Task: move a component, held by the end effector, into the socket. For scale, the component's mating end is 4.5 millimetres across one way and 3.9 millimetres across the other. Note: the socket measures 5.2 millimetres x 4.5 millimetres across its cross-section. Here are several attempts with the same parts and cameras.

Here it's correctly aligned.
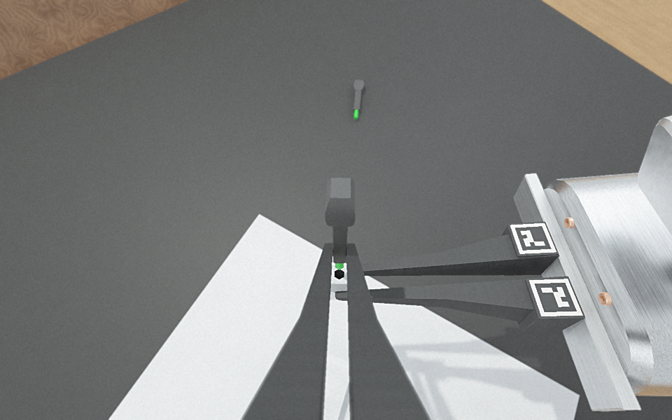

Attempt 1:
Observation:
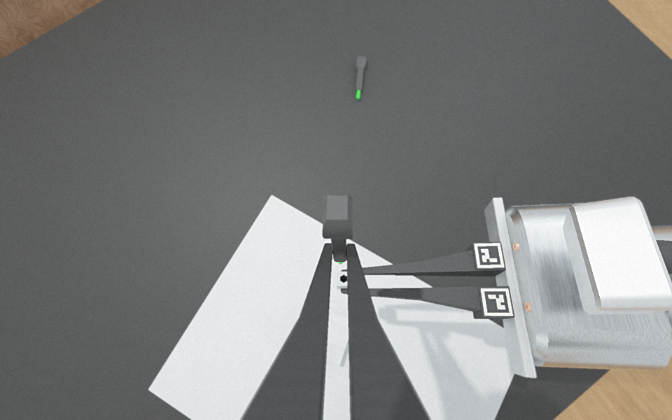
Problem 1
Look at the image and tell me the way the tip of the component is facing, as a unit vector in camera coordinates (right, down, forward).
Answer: [0.03, 0.41, 0.91]

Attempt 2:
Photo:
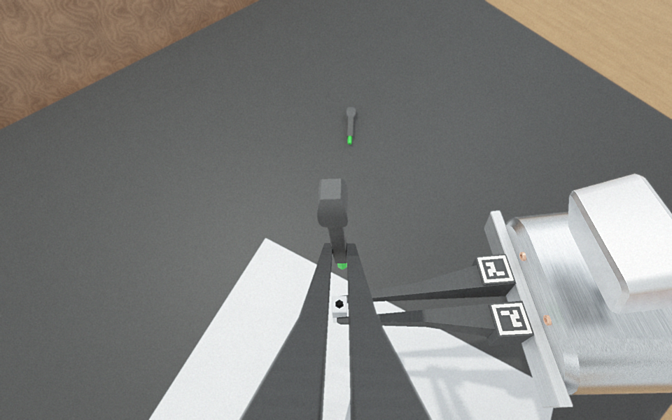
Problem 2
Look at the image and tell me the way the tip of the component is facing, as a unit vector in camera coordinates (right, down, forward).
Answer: [0.08, 0.55, 0.83]

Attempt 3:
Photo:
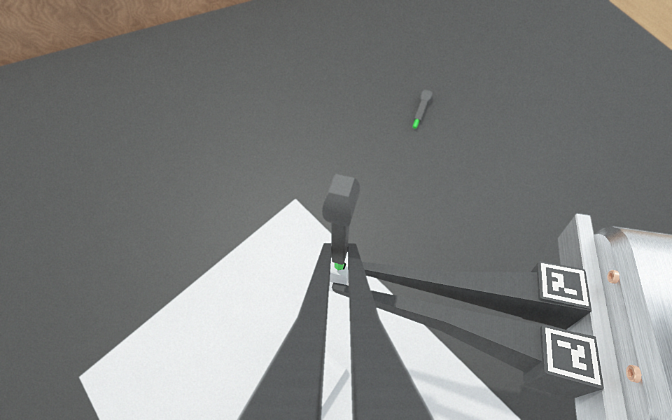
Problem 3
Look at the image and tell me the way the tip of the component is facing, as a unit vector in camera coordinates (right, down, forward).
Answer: [-0.01, 0.58, 0.81]
